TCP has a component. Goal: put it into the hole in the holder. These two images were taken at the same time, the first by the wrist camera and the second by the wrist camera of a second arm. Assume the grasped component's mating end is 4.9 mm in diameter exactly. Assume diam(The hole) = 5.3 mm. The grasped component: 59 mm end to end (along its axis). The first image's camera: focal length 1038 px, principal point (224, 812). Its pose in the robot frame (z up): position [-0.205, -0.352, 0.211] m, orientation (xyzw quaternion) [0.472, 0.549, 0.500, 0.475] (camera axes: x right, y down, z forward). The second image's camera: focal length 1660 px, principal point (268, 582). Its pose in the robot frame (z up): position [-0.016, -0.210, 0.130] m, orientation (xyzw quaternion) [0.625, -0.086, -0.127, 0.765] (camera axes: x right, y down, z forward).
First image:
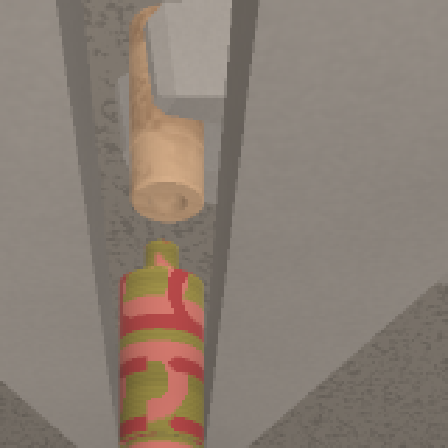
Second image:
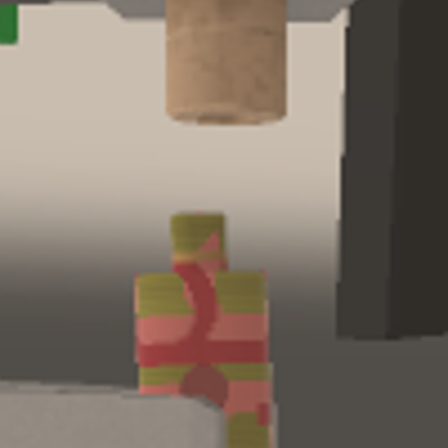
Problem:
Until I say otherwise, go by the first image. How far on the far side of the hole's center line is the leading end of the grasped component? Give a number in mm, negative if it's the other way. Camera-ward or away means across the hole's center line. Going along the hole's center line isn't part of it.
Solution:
-3.0

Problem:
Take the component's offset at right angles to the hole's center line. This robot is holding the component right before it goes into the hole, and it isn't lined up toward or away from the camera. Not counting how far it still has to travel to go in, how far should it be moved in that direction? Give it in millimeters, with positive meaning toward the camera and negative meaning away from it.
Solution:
-3.0 mm
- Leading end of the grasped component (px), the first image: (161, 248)
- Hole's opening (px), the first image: (167, 202)
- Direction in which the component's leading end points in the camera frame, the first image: [0.00, -1.00, -0.04]
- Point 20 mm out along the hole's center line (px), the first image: (169, 347)
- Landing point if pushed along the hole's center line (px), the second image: (198, 120)
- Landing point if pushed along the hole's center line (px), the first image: (161, 189)

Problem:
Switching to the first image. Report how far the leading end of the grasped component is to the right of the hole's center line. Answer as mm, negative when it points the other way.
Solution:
-0.9

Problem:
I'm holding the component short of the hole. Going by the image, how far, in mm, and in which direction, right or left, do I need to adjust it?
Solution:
0.9 mm, right
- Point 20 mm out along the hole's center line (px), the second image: (225, 352)
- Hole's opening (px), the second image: (226, 117)

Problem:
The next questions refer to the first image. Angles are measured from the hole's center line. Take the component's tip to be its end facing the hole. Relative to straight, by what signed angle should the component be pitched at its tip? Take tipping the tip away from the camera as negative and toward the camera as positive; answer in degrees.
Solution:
-2°

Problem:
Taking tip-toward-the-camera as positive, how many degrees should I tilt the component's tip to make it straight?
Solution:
-2 degrees
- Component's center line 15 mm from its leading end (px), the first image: (161, 361)
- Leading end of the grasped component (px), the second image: (197, 214)
